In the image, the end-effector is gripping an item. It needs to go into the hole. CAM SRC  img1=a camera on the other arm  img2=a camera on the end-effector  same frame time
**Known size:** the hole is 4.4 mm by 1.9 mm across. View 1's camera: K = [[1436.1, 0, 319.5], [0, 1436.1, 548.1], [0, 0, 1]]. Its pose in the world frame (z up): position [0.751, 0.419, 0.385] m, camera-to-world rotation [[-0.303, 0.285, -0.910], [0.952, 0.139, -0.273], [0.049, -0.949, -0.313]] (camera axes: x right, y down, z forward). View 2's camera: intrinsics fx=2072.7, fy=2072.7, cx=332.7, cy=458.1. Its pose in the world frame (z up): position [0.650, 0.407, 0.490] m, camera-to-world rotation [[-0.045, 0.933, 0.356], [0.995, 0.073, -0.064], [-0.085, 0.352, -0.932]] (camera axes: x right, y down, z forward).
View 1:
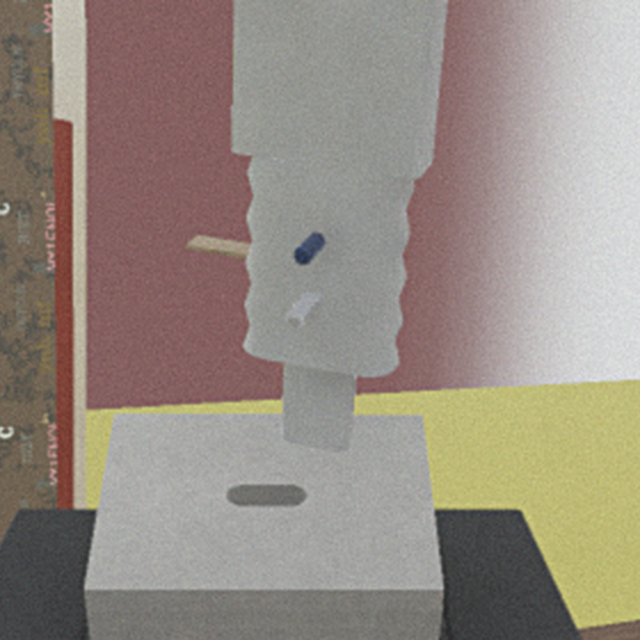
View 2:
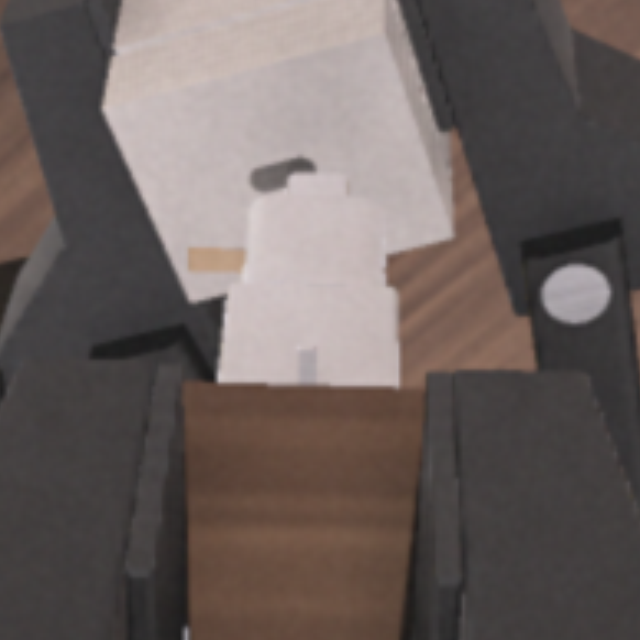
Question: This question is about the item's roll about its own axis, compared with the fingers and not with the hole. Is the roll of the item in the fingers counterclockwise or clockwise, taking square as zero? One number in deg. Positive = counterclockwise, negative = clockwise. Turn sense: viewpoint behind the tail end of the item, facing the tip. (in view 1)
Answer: 0

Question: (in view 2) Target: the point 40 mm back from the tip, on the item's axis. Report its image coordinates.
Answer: (299, 586)

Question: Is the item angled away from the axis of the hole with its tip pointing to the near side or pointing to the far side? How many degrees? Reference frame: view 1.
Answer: near side, 7°

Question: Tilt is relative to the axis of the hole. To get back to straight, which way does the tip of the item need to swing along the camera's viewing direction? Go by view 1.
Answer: Away from the camera

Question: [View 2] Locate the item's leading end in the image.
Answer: (318, 182)

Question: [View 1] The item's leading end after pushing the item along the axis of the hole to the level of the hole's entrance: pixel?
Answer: (315, 487)

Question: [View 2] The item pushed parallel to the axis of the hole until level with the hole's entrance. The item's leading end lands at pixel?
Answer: (319, 155)

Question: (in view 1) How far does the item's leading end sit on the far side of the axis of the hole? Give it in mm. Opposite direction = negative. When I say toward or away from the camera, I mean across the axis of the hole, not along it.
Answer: 0.7

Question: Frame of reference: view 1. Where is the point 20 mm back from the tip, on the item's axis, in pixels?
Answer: (337, 58)

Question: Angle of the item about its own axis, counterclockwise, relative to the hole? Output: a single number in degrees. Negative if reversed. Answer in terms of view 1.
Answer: -19

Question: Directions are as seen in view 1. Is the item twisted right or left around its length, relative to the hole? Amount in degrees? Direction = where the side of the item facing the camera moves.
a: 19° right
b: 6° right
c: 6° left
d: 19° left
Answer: d

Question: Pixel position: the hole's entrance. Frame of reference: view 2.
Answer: (282, 175)

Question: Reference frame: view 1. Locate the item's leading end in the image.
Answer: (316, 441)

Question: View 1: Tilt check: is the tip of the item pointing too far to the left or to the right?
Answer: left

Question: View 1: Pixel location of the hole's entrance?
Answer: (266, 495)

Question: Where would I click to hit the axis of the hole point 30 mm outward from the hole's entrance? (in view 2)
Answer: (262, 501)

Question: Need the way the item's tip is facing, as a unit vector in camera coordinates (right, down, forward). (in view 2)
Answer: [0.02, -0.56, 0.83]

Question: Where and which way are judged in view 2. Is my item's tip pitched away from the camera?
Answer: Yes.

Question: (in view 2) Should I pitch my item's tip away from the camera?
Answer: No.

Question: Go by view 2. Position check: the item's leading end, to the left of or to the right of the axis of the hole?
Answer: right
